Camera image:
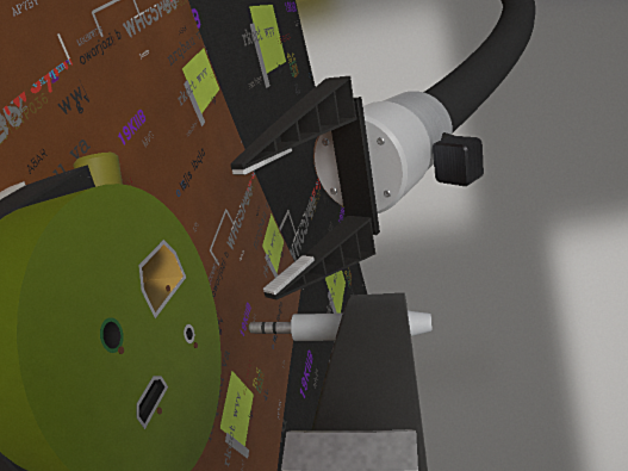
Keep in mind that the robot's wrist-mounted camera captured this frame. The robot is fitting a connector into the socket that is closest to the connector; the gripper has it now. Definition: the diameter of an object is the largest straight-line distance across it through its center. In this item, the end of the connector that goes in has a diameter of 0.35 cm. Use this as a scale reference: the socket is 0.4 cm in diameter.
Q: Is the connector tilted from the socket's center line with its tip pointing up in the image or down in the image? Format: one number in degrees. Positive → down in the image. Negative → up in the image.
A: -4
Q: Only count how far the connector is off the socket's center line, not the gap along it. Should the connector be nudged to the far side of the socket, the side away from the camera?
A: No
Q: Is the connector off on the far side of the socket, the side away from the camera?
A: Yes
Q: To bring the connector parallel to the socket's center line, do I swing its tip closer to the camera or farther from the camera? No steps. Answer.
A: farther
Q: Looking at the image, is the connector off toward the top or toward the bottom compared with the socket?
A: It's off toward the top of the image.
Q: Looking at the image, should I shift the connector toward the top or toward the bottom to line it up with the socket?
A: Shift it toward the bottom of the image.
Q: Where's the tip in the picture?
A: [249, 327]
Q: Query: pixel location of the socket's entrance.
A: [189, 333]
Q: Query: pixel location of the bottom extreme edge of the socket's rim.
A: [189, 340]
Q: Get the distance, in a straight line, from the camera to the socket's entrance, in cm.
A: 14.3 cm
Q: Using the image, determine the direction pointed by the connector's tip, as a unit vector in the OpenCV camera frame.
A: [-1.00, 0.06, 0.04]
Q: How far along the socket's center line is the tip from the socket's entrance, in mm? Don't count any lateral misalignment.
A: 21 mm
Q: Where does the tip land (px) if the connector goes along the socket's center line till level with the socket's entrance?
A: [190, 331]
